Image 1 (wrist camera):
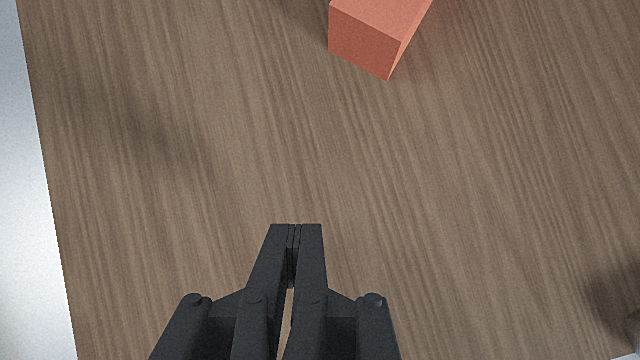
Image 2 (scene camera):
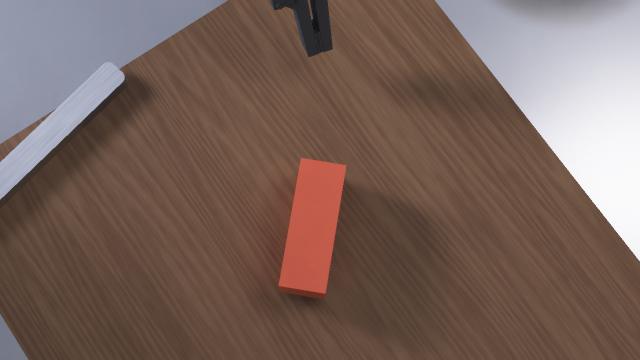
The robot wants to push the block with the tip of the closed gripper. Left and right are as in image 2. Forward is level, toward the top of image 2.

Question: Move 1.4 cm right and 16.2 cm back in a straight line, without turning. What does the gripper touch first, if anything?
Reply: The block
